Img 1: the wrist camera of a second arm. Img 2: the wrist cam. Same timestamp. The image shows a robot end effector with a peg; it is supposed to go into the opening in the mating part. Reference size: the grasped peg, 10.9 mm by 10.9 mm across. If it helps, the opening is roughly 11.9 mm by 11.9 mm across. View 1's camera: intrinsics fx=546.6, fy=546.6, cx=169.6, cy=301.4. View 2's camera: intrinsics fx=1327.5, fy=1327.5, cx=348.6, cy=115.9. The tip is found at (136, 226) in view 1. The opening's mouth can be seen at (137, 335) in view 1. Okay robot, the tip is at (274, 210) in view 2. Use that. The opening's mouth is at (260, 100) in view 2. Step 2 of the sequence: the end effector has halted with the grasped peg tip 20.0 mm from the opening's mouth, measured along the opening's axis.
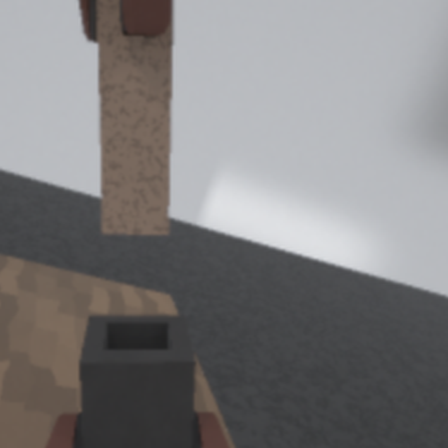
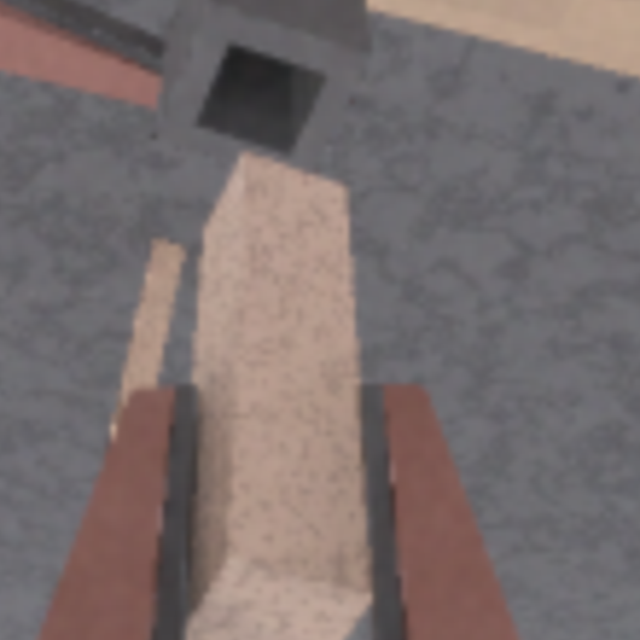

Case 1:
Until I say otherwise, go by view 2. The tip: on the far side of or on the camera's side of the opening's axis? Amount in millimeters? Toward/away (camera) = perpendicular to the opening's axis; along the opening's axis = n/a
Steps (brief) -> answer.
View 2: tip at (274, 210), opening at (260, 100)
View 1: tip at (136, 226), opening at (137, 335)
Let g be the gap along the axis, d the offset away from view 2's camera, and s the offset to the right in view 2
s ≈ 1.6 mm
In view 2 it looks 11.0 mm out along the axis: 0.53 g + 0.85 d - 0.01 s = 11.0
In view 1 it looks 18.8 mm out along the axis: 0.91 g + 0.15 d + 0.4 s = 18.8
Solving: g = 19.9 mm, d = 0.6 mm
Answer: Far side, 0.6 mm
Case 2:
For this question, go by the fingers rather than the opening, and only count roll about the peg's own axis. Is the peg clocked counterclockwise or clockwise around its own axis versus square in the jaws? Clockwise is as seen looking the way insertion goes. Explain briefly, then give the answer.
Across its tip, its midline runs from (223, 193) to (323, 226)
Square in the fingers, that would run from (220, 210) to (327, 209)
So it's rolled about 23° clockwise
Answer: Clockwise
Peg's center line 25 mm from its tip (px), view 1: (137, 69)
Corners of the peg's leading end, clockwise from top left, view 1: (108, 218), (168, 219), (168, 234), (102, 233)
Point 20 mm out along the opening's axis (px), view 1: (137, 228)
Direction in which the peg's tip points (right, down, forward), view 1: [-0.02, 0.93, 0.37]
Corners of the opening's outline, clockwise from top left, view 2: (229, 41), (328, 74), (290, 156), (194, 125)
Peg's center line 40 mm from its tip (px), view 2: (272, 528)
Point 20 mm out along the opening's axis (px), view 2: (258, 206)
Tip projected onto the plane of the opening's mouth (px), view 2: (274, 103)
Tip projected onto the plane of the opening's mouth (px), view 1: (136, 331)
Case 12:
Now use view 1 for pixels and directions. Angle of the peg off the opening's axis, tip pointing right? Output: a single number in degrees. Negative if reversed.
0
